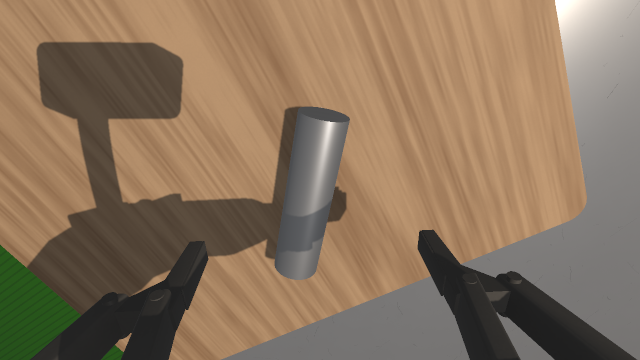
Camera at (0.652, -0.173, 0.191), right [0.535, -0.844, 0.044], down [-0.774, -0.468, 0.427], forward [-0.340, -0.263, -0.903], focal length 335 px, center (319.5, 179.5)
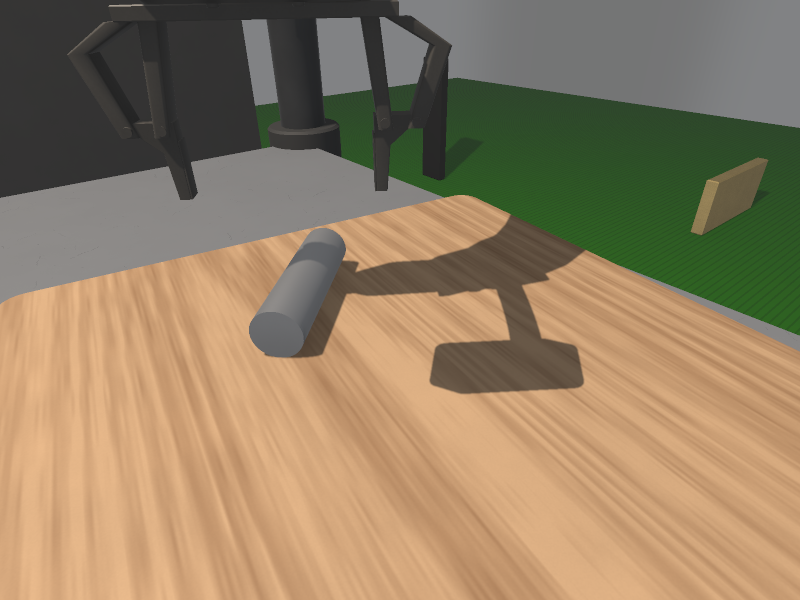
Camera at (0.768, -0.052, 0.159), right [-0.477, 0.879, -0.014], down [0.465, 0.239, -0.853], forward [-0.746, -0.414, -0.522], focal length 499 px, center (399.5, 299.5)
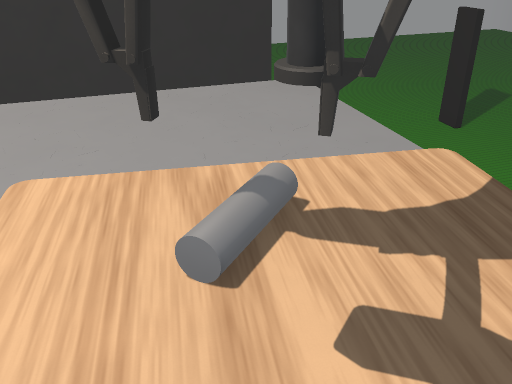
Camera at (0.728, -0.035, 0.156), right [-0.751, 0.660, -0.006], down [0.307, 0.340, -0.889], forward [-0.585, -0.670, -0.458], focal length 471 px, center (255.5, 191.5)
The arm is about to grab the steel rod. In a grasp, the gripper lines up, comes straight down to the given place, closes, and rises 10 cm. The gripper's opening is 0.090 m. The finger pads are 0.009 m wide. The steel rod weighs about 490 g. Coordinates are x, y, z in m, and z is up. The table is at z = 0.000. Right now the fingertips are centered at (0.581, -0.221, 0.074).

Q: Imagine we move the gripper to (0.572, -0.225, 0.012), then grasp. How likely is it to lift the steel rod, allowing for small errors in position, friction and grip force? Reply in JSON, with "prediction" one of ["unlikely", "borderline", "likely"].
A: {"prediction": "likely"}
